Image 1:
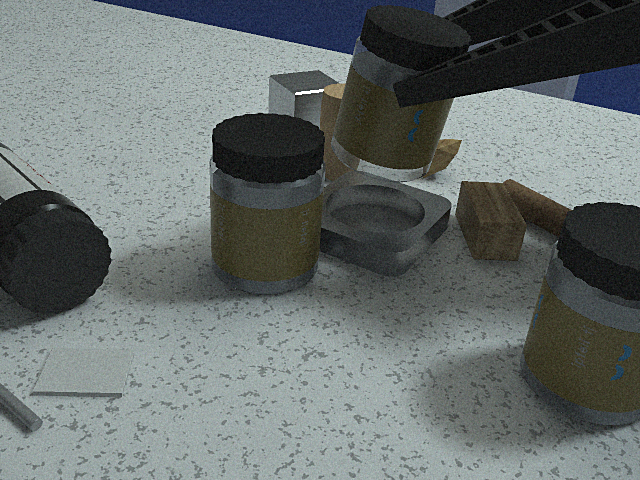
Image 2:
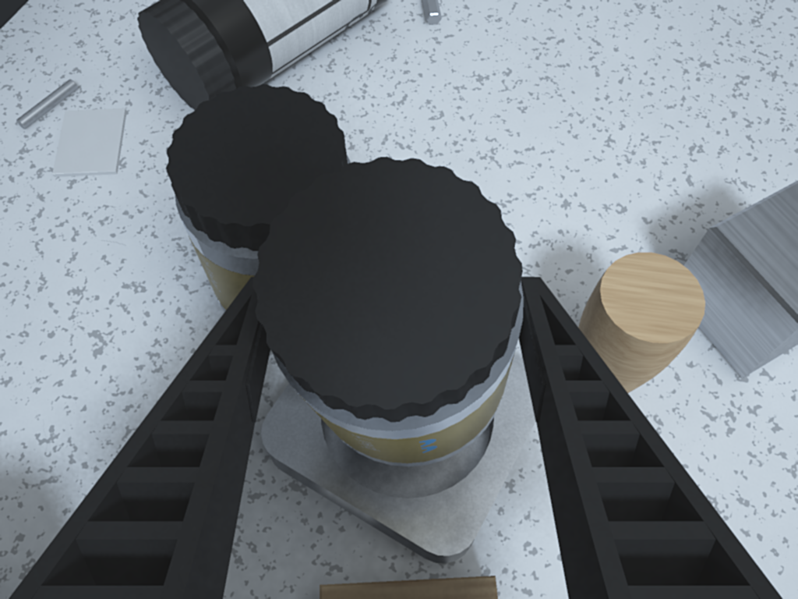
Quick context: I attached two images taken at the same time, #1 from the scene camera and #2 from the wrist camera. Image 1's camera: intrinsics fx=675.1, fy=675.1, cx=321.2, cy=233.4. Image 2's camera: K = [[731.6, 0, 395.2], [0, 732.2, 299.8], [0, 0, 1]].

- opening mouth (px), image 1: (375, 207)
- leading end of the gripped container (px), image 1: (379, 156)
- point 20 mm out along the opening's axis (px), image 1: (379, 173)
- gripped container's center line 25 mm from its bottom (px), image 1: (392, 112)
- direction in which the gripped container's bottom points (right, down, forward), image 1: [-0.21, 0.80, 0.57]
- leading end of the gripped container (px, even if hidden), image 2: (408, 370)
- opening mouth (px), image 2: (407, 410)
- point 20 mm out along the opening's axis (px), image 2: (408, 386)
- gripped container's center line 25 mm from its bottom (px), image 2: (402, 343)
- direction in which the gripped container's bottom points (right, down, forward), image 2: [0.08, 0.34, 0.94]
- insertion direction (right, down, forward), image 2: [0.00, 0.47, 0.88]
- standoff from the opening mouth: 29 mm
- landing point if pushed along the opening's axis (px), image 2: (407, 407)
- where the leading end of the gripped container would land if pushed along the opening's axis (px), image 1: (373, 207)

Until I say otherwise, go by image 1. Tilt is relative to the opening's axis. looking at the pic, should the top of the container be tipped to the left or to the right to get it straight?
left

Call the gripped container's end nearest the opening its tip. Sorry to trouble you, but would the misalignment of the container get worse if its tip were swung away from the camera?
Yes

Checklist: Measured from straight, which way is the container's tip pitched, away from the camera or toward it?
The tip is pitched 3.6° away from the camera.

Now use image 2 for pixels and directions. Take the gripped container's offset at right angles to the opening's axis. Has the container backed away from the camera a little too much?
Yes

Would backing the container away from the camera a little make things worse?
Yes
